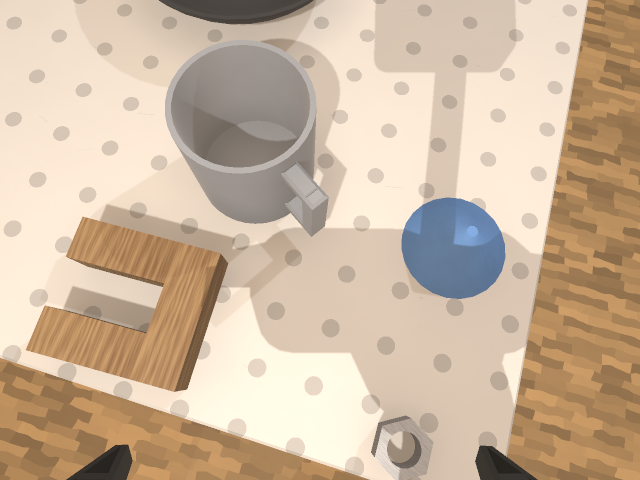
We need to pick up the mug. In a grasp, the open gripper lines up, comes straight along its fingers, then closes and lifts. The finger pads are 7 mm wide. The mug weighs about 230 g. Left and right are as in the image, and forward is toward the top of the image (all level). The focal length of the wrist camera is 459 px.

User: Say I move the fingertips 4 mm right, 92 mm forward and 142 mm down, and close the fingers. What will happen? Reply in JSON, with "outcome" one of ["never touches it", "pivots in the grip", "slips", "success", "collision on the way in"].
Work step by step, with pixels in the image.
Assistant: Open fingertips: (235, 253) and (389, 255)
Their height above the table: 32 mm
Way in: clear.
Between the pads: nothing. They close 20 mm to the side of it.
Answer: {"outcome": "never touches it"}

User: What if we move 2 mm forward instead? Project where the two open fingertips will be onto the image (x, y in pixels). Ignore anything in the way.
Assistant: (131, 444) and (476, 445)

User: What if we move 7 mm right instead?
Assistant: (154, 452) and (500, 453)
